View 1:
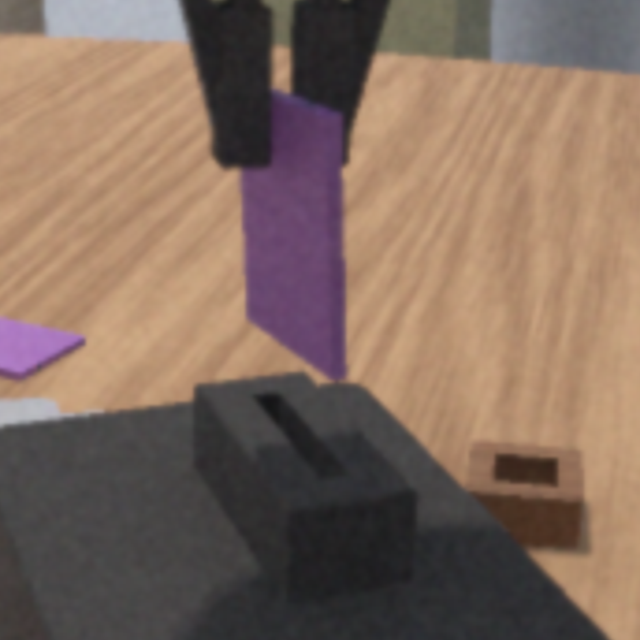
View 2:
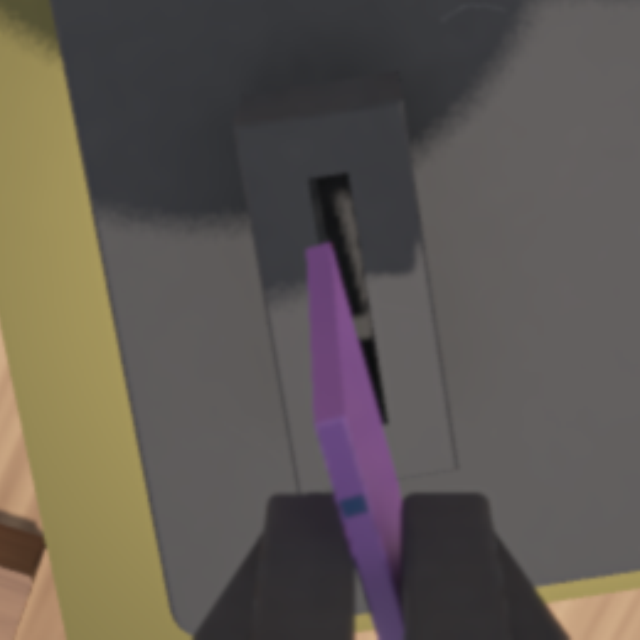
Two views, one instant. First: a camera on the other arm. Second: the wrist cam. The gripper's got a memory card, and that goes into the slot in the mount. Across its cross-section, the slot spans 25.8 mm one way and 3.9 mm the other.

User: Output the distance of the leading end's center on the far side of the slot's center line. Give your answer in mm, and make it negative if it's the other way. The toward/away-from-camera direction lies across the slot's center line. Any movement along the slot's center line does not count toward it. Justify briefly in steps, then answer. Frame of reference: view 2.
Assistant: View 2: leading end at (353, 368), slot at (348, 303)
View 1: leading end at (294, 348), slot at (298, 432)
Let g be the gap along the axis, d the offset away from view 2's camera, and s the offset to the right in view 2
s ≈ 0.4 mm
In view 2 it looks 5.7 mm out along the axis: 0.37 g + 0.93 d = 5.7
In view 1 it looks 10.5 mm out along the axis: 0.9 g + 0.42 d - 0.09 s = 10.5
Solving: g = 10.9 mm, d = 1.8 mm
Answer: 1.8
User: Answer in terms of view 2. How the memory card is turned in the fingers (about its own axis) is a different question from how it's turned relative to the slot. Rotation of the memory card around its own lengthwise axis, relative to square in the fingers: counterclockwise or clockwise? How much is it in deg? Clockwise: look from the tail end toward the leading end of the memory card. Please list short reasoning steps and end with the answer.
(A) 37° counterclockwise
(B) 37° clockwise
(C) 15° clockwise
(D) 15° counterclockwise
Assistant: Across its leading end, its midline runs from (342, 371) to (365, 365)
Square in the fingers, that would run from (341, 368) to (365, 368)
So it's rolled about 15° counterclockwise
Answer: D
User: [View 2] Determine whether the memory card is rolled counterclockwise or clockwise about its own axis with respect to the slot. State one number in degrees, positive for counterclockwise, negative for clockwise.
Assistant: 6
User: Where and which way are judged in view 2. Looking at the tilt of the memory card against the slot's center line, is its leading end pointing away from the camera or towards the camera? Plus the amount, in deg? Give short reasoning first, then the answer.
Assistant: If it were straight, the memory card would be seen about 24° from end-on
It's seen about 26° from end-on
Its tail end leans 26 - 24 = 2° away from the camera, so its leading end points towards the camera
Answer: Towards, 2°
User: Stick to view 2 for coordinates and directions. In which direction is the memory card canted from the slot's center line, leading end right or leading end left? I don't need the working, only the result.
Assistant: Left
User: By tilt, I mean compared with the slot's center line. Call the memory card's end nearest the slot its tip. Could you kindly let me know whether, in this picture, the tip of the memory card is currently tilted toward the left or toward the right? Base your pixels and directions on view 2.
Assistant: The tip is tilted toward the left.
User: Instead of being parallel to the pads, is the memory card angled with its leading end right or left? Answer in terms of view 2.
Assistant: Left
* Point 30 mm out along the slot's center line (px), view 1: (302, 204)
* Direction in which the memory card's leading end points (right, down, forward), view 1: [0.07, 0.91, 0.41]
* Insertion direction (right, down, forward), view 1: [0.03, 0.90, 0.43]
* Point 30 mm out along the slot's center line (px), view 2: (350, 453)
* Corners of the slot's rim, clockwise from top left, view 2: (307, 178), (348, 171), (389, 424), (349, 430)
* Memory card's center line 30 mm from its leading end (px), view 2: (374, 564)
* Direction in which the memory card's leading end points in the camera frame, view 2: [-0.07, -0.19, 0.98]
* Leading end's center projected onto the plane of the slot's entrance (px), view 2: (352, 321)
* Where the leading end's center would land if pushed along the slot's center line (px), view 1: (292, 426)
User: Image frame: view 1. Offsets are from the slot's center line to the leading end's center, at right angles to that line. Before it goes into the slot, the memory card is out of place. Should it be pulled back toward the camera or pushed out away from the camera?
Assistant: Pulled back
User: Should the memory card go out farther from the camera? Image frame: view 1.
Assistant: No
